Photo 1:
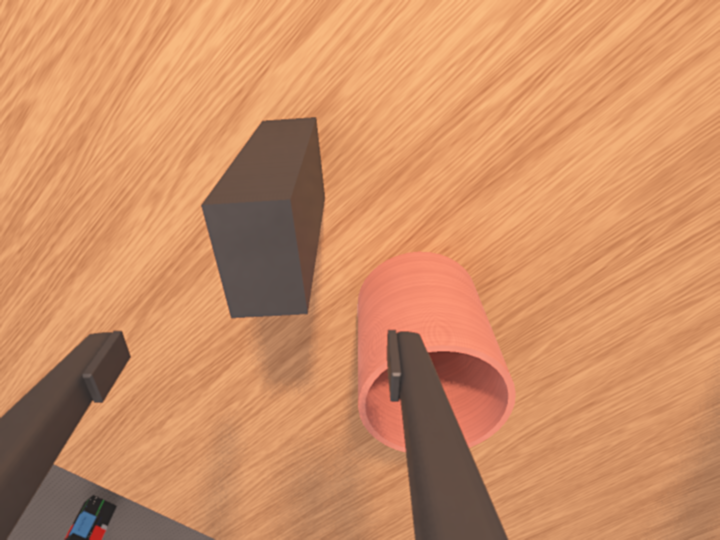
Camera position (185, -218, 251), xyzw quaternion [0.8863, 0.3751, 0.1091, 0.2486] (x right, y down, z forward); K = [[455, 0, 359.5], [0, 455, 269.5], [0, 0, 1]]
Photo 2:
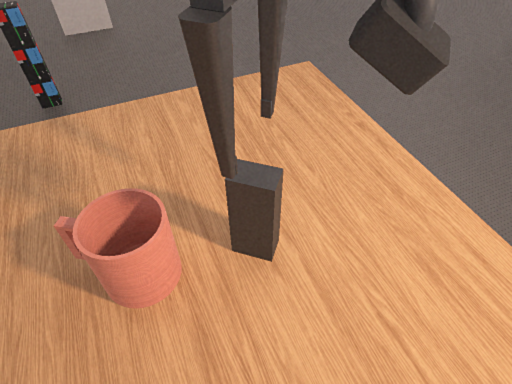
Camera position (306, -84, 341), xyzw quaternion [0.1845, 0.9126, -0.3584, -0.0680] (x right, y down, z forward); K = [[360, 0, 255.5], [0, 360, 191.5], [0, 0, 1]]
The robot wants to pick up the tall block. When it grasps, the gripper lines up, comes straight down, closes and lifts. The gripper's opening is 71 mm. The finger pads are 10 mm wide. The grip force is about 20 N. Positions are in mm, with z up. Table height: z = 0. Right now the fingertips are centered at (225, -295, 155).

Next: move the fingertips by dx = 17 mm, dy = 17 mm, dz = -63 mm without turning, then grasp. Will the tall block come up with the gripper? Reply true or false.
false

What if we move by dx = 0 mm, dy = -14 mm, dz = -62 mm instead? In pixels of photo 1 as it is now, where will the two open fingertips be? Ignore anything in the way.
(175, 259) and (352, 259)

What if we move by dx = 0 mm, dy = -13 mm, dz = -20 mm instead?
(132, 324) and (353, 323)

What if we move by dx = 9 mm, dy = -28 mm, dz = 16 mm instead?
(78, 454) and (337, 452)

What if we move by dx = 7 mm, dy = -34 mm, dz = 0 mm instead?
(88, 414) and (320, 413)
